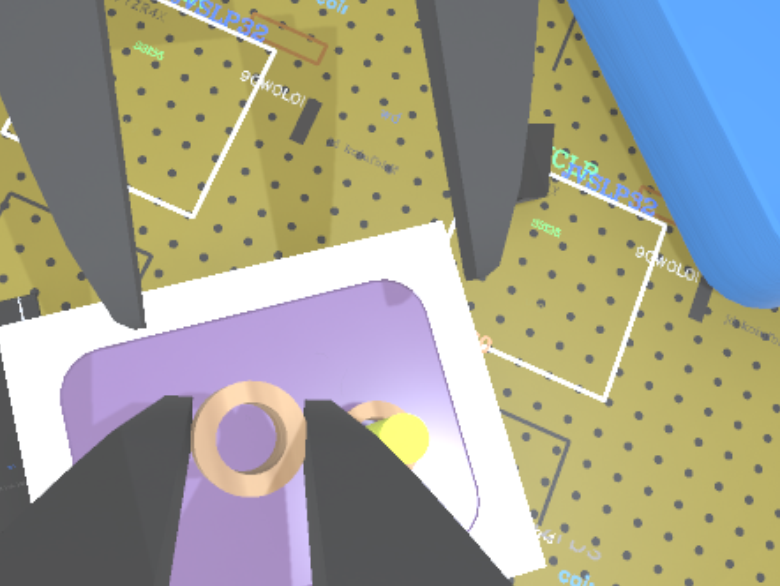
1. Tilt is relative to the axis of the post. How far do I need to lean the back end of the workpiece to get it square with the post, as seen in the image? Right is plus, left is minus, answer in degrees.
-7°

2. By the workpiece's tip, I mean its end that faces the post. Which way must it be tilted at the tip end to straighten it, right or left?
right

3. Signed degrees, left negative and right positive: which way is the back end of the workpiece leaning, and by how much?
+7°

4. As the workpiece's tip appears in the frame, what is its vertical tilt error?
Tip tilted up

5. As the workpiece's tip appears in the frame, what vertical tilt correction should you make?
Tip tilted down

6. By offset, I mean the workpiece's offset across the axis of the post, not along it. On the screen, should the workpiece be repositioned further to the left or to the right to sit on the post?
It should be repositioned further to the right.

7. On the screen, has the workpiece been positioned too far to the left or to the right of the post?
It has been positioned too far to the left.
